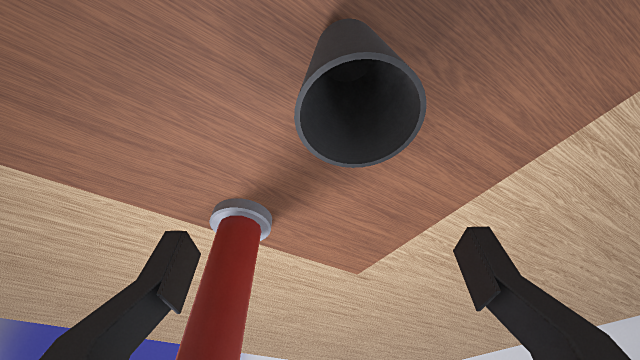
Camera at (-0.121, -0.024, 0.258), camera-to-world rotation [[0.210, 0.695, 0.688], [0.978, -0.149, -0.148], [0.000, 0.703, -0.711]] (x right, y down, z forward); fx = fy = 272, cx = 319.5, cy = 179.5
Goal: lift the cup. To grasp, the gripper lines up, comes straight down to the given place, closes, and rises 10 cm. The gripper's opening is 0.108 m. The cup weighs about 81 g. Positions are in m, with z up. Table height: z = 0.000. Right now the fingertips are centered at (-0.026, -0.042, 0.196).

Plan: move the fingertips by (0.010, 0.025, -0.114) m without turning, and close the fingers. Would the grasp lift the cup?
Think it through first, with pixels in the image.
Open fingertips: (285, 109) and (435, 105)
Their height above the table: 0.082 m
Way in: clear.
The fingers overlap it by 0.028 m from their tips.
Width at the pads: 0.079 m
Once gripped, the pads press on it about 10° from head-on.
Weight: about 81 g
Center of mass: (351, 79), 0.008 m horizontally from the middle of where it's gripped
The pads can hold that.
Answer: Yes.

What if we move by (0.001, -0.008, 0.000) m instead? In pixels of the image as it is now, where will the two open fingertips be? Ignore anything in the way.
(178, 245) and (437, 242)

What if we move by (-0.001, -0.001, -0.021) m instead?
(207, 201) and (441, 197)

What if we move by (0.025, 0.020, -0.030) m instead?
(270, 214) and (471, 211)

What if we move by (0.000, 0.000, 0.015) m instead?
(182, 276) and (473, 272)
